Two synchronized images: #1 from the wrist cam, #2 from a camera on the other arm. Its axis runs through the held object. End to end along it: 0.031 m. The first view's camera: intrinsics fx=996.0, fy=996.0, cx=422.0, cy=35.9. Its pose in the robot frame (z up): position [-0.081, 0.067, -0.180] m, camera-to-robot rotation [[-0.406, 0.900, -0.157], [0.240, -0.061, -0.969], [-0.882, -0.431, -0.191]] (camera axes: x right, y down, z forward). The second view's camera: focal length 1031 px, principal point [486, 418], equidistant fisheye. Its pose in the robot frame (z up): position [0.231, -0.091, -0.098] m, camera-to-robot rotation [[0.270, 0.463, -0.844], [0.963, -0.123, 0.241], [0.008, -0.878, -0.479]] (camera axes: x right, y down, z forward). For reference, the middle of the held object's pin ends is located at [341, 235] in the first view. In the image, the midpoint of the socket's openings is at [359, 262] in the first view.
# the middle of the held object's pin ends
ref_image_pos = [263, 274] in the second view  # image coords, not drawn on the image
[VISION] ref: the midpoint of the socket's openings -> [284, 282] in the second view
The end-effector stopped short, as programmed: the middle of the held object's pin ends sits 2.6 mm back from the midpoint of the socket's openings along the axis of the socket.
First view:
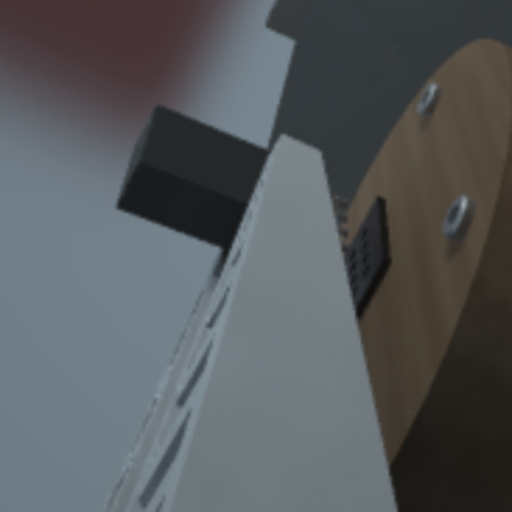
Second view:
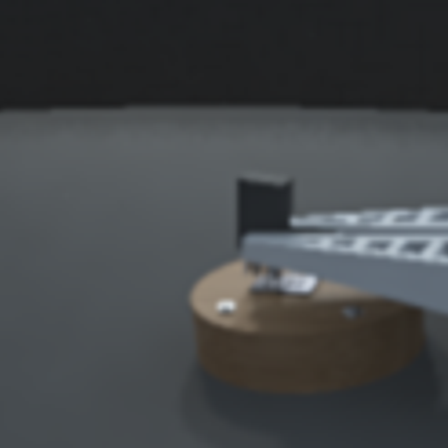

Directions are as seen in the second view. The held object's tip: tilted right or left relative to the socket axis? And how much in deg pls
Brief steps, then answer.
Tip at [263, 274]
30 mm back along its center line: [265, 182]
If it were straight, that would be at [256, 182]
The difference has a component of 9.3 px right
At about 3.31 px/mm, that's 9.3 / 3.31 = 2.8 mm
Its tail end leans asin(2.8 / 30) = 5° that way, so its tip points left
=> left, 5°
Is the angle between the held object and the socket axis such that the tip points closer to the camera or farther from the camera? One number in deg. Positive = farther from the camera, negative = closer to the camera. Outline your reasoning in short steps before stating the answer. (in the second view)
If it were straight, the held object would be seen about 70° from end-on
It's seen about 69° from end-on
Its tail end leans 70 - 69 = 1° closer to the camera, so its tip points farther from the camera
=> 1
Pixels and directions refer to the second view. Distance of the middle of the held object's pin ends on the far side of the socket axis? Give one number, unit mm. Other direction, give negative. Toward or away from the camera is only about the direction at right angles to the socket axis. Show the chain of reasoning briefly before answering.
The second view: tip at [263, 274], socket at [284, 282]
The first view: tip at [341, 235], socket at [359, 262]
Let g be the gap along the axis, d the offset away from the second view's camera, and s the offset to the right in the second view
s ≈ -6.4 mm
In the second view it looks 3.1 mm out along the axis: 0.94 g + 0.35 d = 3.1
In the first view it looks -2.6 mm across the axis (down is positive): -0.99 d + 0.13 s = -2.6
Solving: g = 2.6 mm, d = 1.8 mm
=> 1.8
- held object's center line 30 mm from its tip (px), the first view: [145, 157]
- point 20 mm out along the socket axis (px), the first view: [226, 205]
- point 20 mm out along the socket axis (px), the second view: [279, 221]
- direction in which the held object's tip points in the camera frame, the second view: [-0.10, 0.87, 0.48]
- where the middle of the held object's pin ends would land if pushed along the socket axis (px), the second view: [263, 282]
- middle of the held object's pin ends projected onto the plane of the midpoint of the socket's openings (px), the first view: [357, 242]
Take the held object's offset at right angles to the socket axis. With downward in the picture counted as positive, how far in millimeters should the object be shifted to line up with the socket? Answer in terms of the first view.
+2.5 mm
